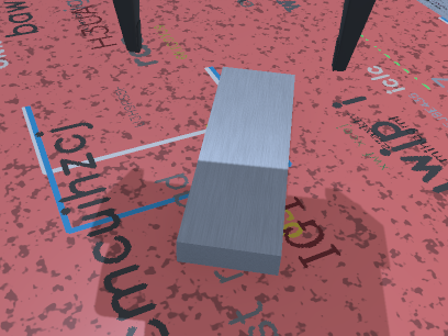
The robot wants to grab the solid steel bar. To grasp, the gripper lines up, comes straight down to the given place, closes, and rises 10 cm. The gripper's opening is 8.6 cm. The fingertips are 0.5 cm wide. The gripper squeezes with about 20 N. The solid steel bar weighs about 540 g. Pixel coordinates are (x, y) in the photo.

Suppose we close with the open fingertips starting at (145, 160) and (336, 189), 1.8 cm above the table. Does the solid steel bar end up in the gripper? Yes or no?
No
